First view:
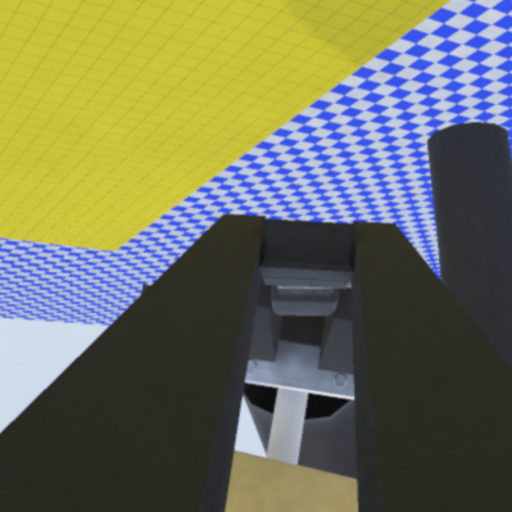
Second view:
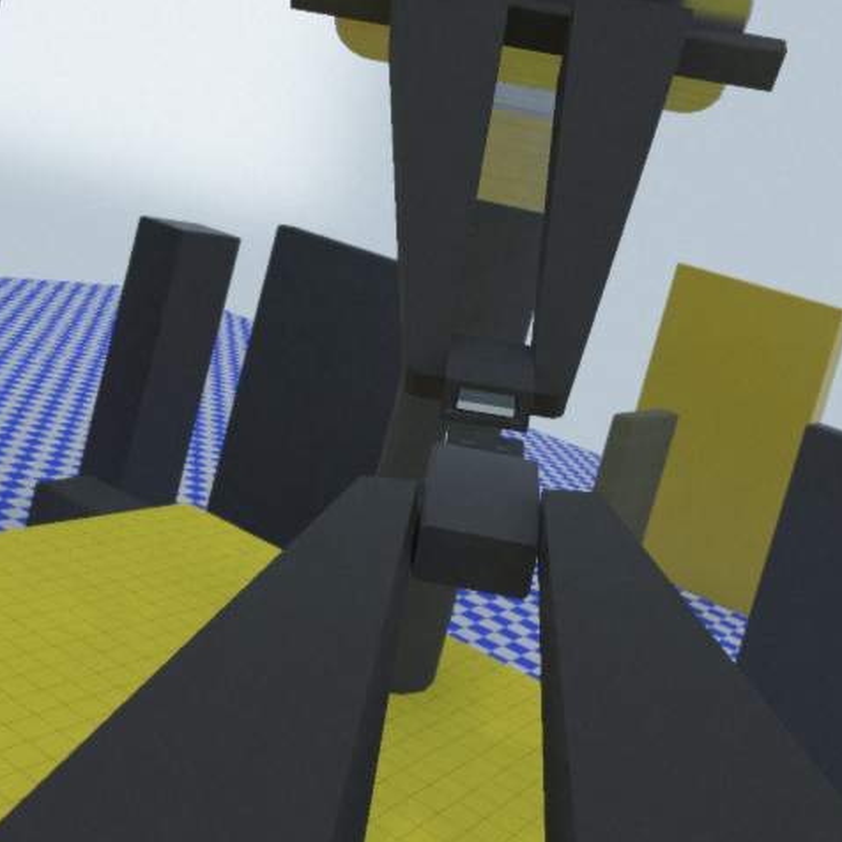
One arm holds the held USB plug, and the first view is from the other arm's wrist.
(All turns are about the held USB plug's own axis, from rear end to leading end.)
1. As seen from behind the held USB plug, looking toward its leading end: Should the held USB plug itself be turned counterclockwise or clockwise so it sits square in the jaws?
Counterclockwise
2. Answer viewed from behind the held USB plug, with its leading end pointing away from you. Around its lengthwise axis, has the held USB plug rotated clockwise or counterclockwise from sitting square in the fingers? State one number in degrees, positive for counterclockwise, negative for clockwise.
-7
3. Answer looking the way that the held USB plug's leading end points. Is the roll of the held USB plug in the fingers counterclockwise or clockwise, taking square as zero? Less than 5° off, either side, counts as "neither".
Clockwise
